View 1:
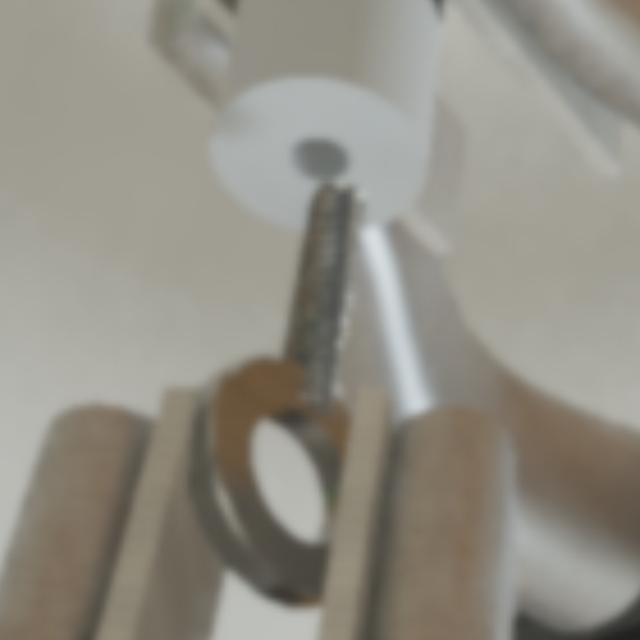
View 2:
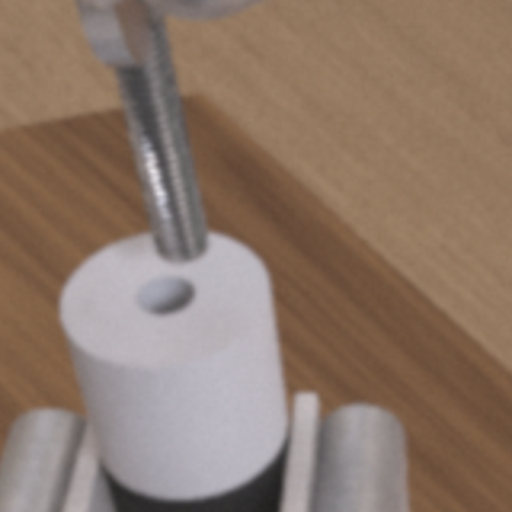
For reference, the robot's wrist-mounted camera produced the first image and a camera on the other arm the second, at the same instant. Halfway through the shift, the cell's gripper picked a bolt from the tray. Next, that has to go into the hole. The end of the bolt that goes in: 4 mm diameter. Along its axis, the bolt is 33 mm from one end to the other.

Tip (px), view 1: [338, 199]
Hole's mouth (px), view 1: [319, 159]
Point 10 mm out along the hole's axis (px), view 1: [304, 259]
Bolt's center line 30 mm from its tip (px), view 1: [277, 544]
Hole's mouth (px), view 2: [165, 295]
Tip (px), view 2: [183, 248]
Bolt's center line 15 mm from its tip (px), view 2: [145, 71]
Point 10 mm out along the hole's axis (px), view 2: [144, 190]
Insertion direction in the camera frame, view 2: [0.00, 0.70, 0.72]
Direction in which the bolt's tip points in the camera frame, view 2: [0.02, 0.71, 0.71]
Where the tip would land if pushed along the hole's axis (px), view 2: [192, 298]
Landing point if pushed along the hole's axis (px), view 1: [345, 151]
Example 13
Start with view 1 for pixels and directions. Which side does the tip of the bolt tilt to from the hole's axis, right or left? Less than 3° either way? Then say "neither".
neither
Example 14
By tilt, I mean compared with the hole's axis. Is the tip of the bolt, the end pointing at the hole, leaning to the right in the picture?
Yes
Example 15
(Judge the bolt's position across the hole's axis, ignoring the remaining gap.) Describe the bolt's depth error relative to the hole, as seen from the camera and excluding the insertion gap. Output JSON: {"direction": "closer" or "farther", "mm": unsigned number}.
{"direction": "closer", "mm": 1.2}
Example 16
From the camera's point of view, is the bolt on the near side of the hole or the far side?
The near side.
